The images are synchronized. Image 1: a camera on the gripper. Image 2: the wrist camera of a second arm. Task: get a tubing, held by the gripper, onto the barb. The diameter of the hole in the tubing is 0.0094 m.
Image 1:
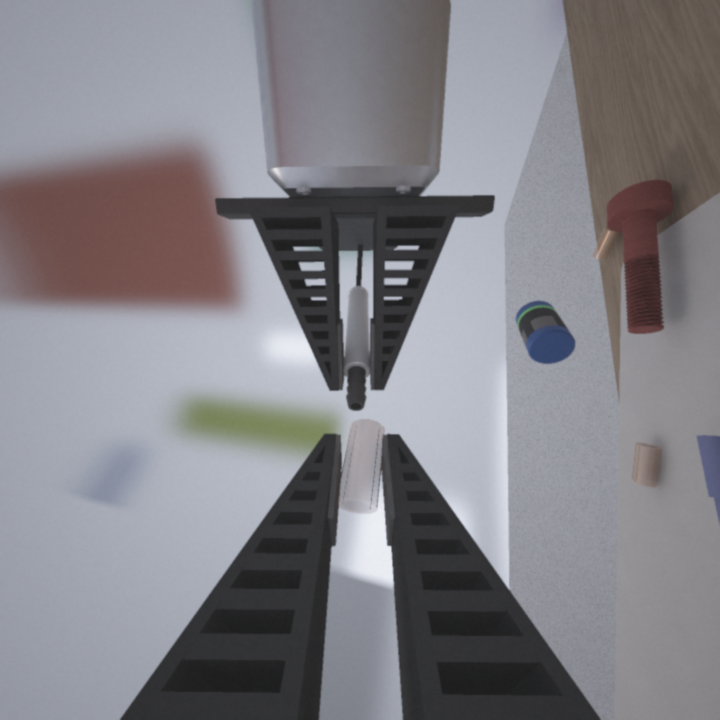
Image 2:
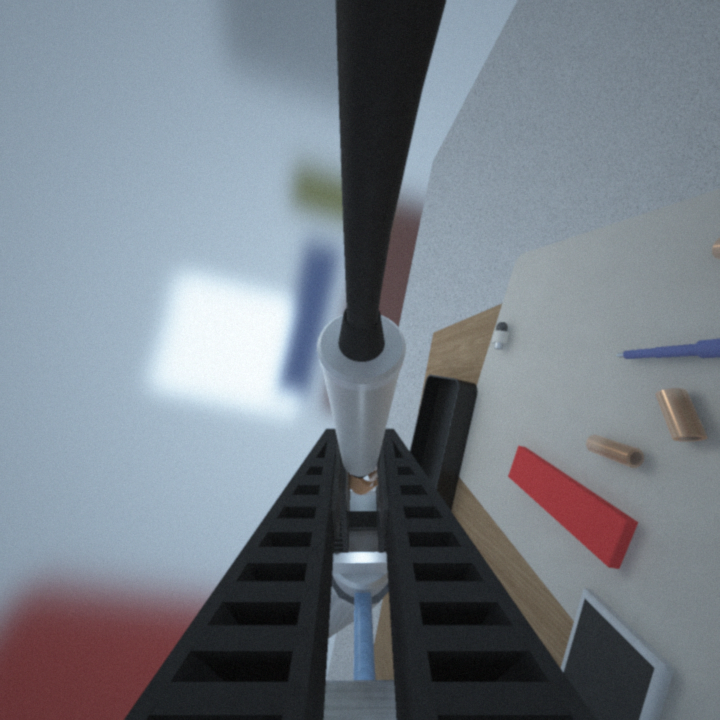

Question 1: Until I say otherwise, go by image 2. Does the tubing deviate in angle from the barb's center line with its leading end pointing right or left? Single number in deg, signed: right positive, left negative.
8
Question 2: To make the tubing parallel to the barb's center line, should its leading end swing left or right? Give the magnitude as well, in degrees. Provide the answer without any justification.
8 deg left
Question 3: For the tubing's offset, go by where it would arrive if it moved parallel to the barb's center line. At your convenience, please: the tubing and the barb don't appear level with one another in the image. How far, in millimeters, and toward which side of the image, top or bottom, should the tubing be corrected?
Toward the bottom, 1.4 mm
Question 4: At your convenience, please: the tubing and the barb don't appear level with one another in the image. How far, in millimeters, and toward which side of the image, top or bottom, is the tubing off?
Toward the top, 1.4 mm
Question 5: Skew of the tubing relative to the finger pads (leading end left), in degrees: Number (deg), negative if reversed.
-8
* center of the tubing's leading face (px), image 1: (367, 428)
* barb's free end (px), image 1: (356, 406)
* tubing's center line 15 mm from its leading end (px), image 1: (362, 463)
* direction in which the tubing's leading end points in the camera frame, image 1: [0.14, -0.69, 0.71]
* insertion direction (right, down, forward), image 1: [0.01, -0.69, 0.72]
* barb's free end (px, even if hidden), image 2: (359, 469)
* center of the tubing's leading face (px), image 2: (370, 470)
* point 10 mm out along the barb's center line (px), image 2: (359, 473)
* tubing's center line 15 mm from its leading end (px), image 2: (365, 476)
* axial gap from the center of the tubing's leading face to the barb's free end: 9.9 mm
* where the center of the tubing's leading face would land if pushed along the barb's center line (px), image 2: (371, 465)
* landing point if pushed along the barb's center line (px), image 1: (367, 408)
